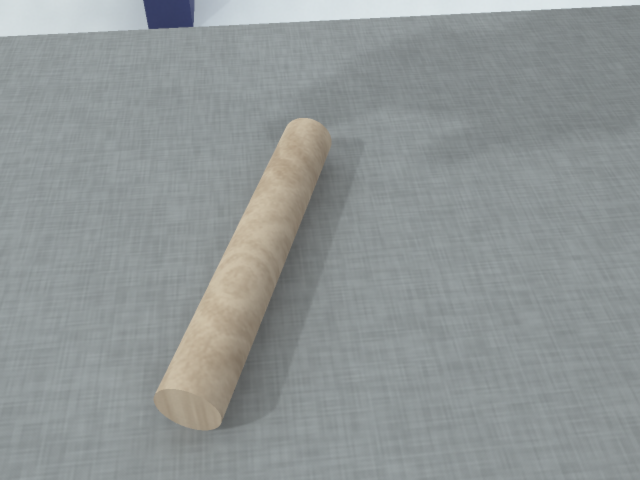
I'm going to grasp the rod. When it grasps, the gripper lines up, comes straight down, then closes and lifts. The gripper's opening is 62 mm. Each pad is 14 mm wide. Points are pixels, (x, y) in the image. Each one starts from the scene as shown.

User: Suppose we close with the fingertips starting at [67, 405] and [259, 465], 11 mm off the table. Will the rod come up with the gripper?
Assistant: No

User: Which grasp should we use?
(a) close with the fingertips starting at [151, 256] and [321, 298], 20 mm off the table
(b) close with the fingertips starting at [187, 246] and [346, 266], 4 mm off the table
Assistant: (b)

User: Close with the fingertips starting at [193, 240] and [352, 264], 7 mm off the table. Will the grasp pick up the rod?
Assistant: Yes

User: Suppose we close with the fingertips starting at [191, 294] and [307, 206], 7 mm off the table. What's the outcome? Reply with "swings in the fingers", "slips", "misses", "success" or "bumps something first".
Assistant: bumps something first

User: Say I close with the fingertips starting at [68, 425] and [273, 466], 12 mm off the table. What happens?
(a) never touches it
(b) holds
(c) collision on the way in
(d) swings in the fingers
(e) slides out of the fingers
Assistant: a

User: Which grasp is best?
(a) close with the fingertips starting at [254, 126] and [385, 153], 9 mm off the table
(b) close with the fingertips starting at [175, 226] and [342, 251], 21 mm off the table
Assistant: (a)

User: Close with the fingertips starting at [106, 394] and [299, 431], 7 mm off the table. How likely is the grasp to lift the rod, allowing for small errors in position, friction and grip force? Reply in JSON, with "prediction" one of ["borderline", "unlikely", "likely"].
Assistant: {"prediction": "likely"}

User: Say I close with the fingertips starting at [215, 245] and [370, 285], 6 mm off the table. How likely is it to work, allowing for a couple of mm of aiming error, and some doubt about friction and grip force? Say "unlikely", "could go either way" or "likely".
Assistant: likely

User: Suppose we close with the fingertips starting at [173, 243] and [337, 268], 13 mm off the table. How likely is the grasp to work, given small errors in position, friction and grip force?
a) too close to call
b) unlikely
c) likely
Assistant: a
